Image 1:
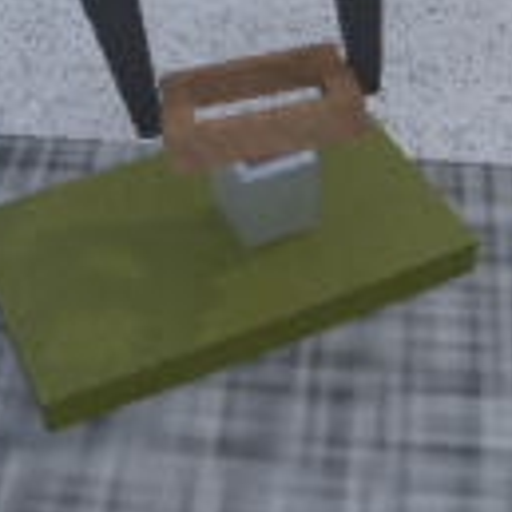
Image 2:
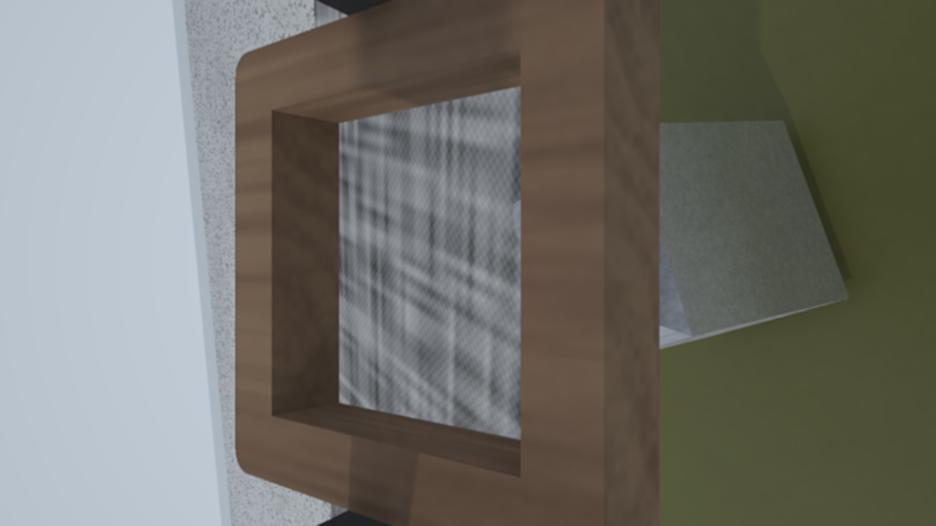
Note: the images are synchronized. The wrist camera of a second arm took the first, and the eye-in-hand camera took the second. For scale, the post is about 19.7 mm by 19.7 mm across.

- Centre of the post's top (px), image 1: (263, 140)
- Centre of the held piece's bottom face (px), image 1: (260, 120)
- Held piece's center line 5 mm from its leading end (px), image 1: (257, 100)
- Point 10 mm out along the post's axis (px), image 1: (263, 109)
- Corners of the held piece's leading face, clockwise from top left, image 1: (165, 106), (338, 72), (371, 136), (170, 176)
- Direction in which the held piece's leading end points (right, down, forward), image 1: [0.19, 0.90, 0.40]
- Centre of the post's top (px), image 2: (573, 262)
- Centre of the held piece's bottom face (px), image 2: (442, 262)
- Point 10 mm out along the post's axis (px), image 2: (486, 275)
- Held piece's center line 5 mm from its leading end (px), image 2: (405, 262)
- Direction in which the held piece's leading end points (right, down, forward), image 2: [0.65, 0.00, 0.76]
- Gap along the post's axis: 11.4 mm
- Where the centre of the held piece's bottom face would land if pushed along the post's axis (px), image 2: (538, 250)
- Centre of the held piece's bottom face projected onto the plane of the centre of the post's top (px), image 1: (261, 156)

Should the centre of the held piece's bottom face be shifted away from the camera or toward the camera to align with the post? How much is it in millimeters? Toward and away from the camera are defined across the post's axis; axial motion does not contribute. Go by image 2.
Toward, 5.4 mm

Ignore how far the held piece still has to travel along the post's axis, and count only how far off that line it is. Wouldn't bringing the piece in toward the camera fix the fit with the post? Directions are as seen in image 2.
Yes

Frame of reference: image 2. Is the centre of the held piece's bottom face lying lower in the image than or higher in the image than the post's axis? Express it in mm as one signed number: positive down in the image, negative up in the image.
-1.8

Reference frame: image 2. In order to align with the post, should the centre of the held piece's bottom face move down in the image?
Yes

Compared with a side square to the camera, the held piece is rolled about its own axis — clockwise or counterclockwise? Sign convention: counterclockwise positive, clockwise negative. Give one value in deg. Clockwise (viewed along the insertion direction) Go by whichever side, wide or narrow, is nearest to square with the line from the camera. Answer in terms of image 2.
0

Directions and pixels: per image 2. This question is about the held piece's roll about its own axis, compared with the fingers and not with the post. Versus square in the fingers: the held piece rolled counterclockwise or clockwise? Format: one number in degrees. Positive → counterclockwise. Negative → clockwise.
0

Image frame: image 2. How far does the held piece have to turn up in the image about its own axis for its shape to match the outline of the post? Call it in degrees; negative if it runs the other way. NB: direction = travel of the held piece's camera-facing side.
18

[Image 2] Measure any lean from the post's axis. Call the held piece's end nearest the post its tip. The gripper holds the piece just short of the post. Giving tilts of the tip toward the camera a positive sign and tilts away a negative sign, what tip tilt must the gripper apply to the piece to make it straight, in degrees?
+20°

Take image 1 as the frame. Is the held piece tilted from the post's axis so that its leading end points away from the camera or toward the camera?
Toward
